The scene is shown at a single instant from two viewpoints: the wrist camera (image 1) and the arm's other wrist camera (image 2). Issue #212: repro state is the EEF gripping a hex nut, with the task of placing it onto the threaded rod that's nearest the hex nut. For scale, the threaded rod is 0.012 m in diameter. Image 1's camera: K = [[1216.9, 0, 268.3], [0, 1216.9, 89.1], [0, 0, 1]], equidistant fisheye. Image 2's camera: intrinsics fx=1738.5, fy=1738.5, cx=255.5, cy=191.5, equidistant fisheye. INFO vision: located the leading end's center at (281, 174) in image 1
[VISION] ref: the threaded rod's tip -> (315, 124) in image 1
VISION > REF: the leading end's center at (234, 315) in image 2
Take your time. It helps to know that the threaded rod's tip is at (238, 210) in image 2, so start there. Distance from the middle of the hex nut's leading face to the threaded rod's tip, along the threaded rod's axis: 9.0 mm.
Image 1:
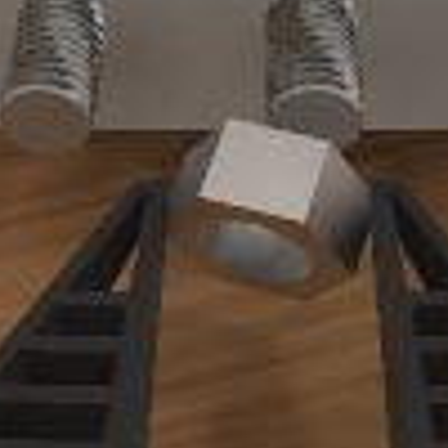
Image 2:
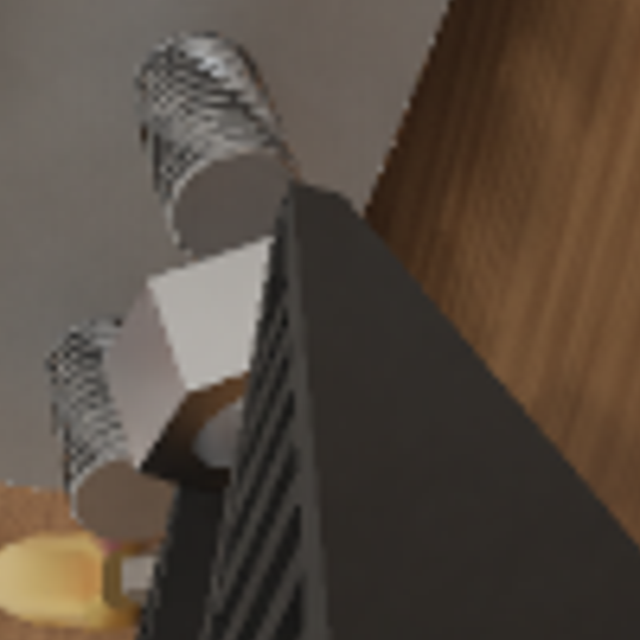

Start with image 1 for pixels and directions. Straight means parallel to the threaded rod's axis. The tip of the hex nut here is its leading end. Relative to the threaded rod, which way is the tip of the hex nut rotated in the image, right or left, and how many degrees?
Right, 17 degrees
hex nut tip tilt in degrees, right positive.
17
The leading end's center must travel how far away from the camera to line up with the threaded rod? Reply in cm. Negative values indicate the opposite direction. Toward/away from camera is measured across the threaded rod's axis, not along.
0.10
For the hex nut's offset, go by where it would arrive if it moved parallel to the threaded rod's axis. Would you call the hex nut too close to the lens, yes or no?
Yes
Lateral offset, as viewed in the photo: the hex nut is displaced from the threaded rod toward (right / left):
Left
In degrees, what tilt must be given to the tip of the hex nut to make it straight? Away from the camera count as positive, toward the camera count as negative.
+13°
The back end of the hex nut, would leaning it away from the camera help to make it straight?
No
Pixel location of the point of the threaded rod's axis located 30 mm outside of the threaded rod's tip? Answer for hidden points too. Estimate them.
(323, 330)
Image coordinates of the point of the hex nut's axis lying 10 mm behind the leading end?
(255, 251)
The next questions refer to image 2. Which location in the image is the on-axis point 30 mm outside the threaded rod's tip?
(323, 455)
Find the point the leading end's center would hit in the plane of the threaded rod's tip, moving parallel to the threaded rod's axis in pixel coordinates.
(213, 249)
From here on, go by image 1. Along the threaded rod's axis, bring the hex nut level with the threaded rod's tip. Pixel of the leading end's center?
(281, 118)
